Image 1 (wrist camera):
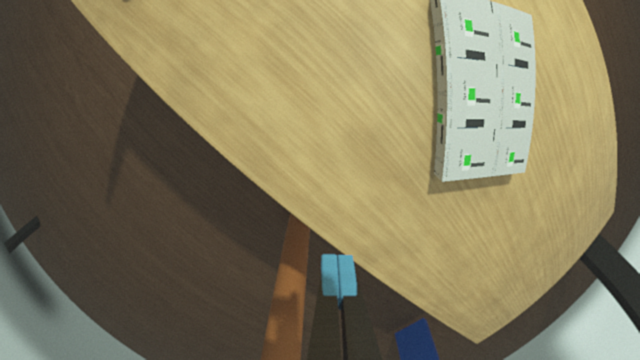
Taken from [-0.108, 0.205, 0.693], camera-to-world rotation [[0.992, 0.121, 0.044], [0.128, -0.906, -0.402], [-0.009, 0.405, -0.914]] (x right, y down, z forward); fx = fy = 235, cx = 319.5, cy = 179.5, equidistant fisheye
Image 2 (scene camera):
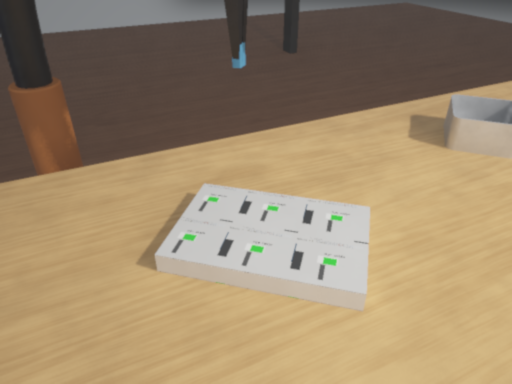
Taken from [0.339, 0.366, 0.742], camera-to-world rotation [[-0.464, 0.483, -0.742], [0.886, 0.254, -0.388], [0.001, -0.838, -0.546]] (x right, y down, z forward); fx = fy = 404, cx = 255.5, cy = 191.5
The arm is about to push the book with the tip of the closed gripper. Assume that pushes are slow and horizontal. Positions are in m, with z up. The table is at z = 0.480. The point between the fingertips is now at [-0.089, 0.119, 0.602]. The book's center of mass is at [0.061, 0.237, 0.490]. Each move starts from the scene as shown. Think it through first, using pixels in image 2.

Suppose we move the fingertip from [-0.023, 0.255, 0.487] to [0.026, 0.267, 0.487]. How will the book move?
Center of mass: [270, 237]
Path: [318, 201] to [312, 228]
Looking along the push, its line passes 0.037 m left of the center of mass.
Pushing on the left turns it clockwise.
Answer: It slides, and turns clockwise by about 15° (seen from above).

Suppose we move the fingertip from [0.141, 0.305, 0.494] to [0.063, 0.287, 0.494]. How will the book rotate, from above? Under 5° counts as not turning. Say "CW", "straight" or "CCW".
Center of mass: [270, 237]
Path: [306, 319] to [319, 251]
Looking along the push, its line passes 0.049 m right of the center of mass.
Pushing on the right turns it counterclockwise.
Answer: CCW

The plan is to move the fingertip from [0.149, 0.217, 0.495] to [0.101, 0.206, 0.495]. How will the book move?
Center of mass: [270, 237]
Path: [202, 286] to [221, 248]
Looking along the push, its line passes 0.039 m left of the center of mass.
Pushing on the left turns it clockwise.
Answer: It slides, and turns clockwise by about 15° (seen from above).

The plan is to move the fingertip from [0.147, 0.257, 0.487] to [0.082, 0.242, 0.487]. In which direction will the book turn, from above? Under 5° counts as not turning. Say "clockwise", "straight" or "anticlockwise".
Center of mass: [270, 237]
Path: [246, 307] to [265, 254]
The line of the push goes through the center of mass.
That leaves almost no lever to turn it.
Answer: straight

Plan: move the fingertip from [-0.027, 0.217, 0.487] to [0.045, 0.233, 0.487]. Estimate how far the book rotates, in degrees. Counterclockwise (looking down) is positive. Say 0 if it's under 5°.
Center of mass: [270, 237]
Path: [288, 191] to [274, 229]
The line of the push goes through the center of mass.
That leaves almost no lever to turn it.
Answer: 0

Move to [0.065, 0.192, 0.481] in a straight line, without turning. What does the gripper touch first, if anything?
Path of the gripper's tip: [239, 66] to [229, 232]
Height above the table: 0.122 m to 0.001 m
After 0.177 m, a finger hits the book at [227, 202].
Answer: The book
